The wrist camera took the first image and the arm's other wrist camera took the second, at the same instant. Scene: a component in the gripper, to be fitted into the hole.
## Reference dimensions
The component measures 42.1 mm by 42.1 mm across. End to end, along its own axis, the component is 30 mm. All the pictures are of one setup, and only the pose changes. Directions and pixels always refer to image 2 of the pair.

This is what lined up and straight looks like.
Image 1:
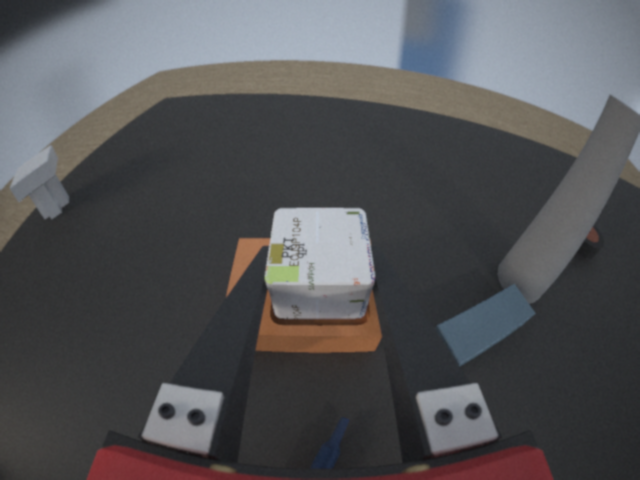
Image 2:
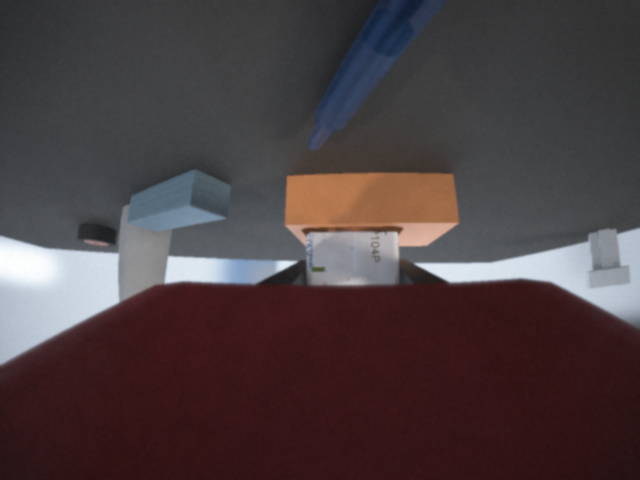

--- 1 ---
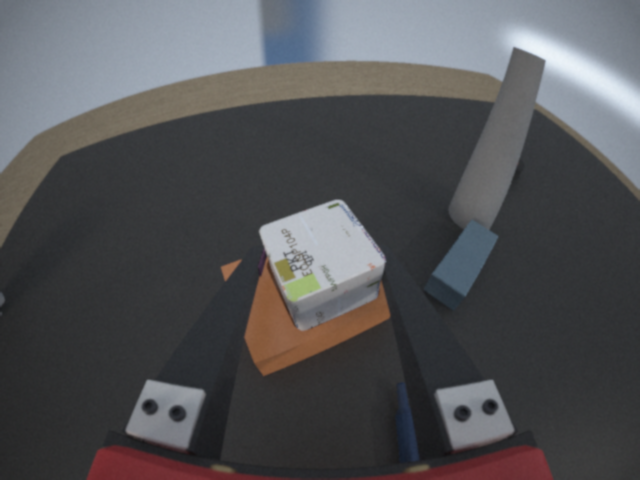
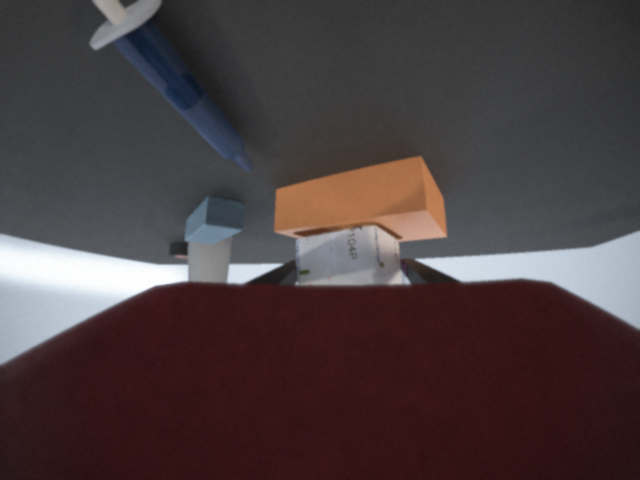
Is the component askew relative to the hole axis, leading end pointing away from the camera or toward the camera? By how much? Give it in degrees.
Away, 2°

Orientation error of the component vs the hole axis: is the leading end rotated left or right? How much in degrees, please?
Left, 3°
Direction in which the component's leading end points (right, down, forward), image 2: [-0.05, -0.97, 0.22]
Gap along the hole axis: 2.7 mm

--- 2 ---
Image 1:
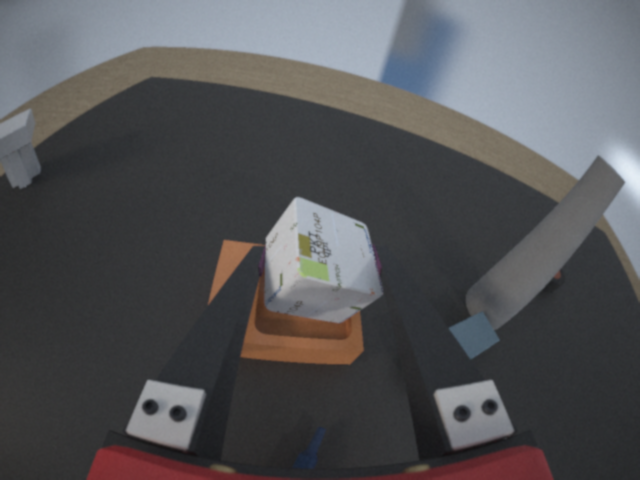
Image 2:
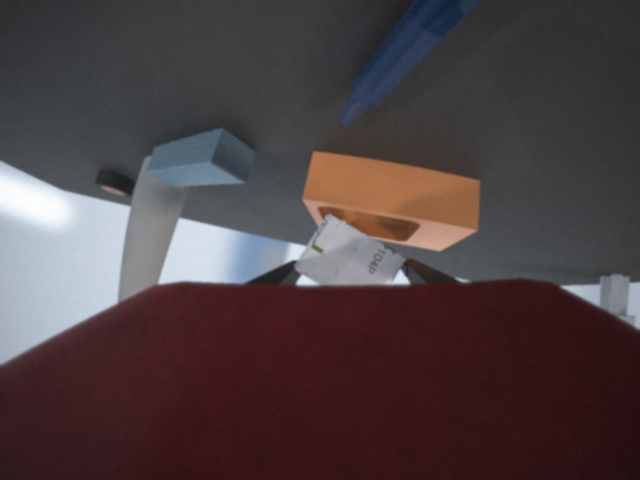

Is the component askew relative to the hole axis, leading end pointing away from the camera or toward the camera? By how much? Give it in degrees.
Toward, 1°

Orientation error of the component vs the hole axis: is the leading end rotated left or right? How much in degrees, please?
Right, 21°
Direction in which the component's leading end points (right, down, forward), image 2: [0.54, -0.84, 0.08]
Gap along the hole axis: 7.9 mm

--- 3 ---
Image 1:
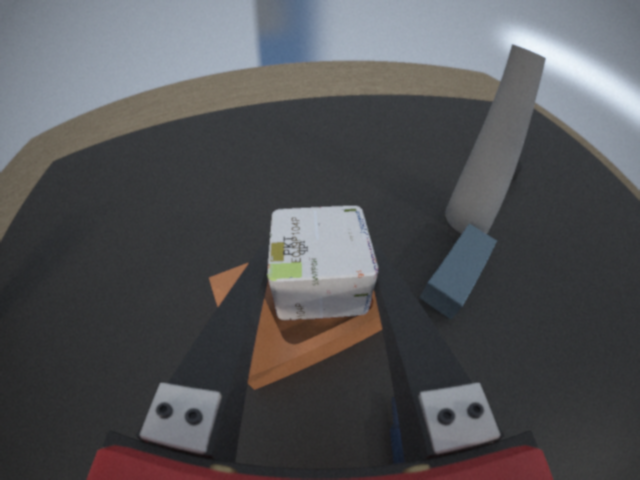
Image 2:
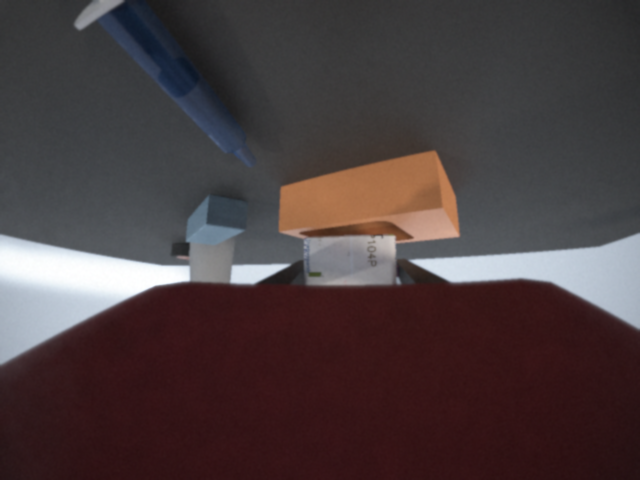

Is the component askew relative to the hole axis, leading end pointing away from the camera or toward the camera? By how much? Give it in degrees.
Toward, 4°

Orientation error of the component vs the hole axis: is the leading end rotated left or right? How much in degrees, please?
0°
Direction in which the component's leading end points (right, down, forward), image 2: [-0.01, -0.99, 0.13]
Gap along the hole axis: 2.1 mm
